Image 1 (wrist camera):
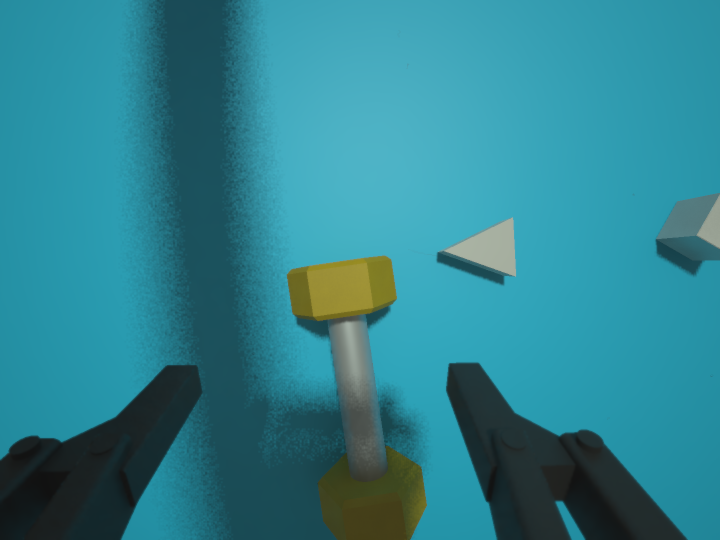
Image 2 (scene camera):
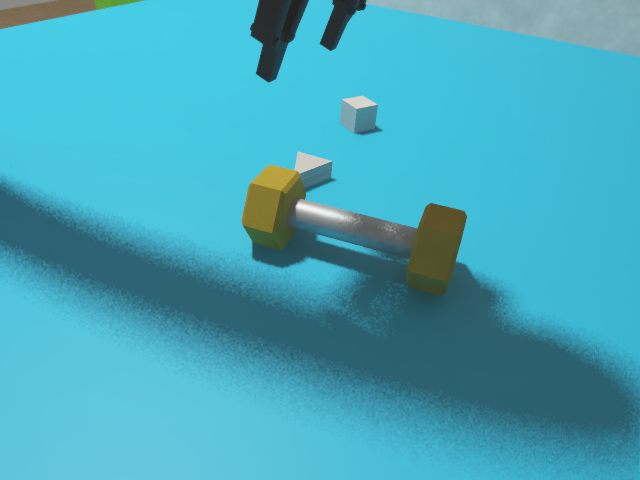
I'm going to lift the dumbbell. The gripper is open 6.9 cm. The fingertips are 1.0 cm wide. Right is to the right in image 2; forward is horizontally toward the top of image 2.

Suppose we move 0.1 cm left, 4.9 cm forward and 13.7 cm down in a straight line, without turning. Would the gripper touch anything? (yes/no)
yes
